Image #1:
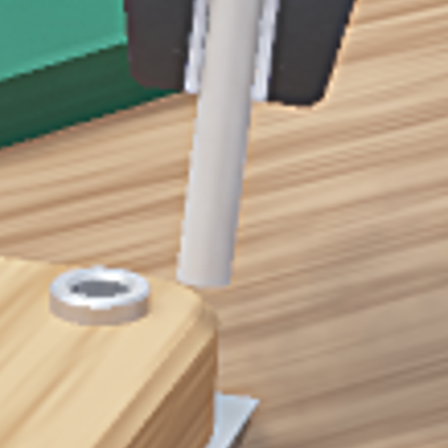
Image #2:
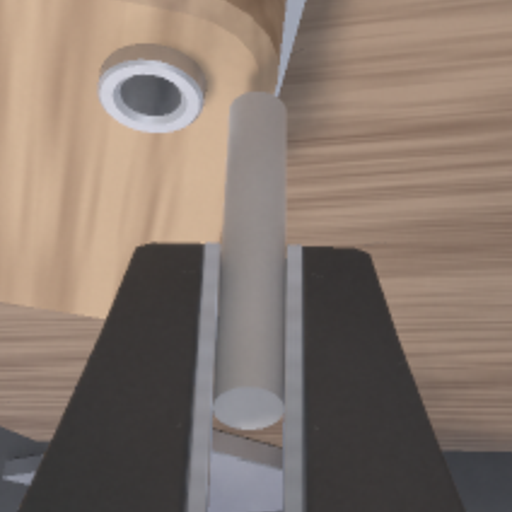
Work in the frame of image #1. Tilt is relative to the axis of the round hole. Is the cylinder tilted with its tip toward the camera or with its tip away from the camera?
It's tilted 5.8° with its tip toward the camera.
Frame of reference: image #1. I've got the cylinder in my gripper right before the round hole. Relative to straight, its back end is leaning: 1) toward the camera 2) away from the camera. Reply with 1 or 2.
2
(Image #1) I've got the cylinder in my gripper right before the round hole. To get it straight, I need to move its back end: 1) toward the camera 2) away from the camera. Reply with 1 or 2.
1
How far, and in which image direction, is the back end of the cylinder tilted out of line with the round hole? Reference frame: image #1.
4.7° to the right
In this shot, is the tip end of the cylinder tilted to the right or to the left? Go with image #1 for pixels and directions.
It's tilted to the left.
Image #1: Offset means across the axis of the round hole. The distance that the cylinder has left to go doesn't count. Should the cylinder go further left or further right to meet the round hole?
left
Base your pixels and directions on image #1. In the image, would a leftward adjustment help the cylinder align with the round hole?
Yes
